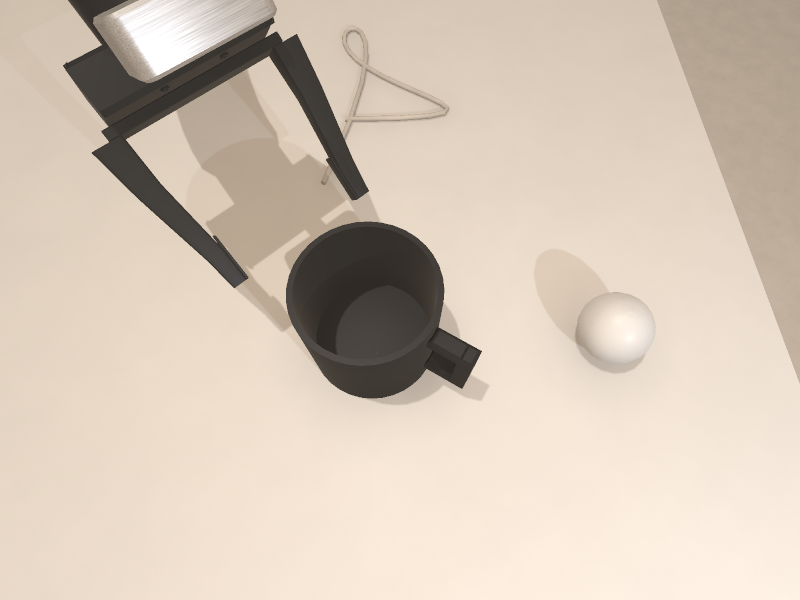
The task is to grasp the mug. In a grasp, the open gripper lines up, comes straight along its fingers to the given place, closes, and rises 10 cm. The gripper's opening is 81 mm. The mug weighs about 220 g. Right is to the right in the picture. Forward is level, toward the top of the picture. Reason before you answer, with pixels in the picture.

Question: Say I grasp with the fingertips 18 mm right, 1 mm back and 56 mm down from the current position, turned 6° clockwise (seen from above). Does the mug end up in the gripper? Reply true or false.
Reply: Open fingertips: (294, 310) and (389, 250)
Their height above the table: 10 mm
Way in: clear.
The fingers overlap it by 1 mm from their tips.
They only catch its edge, so the first finger pushes it aside.
Answer: false
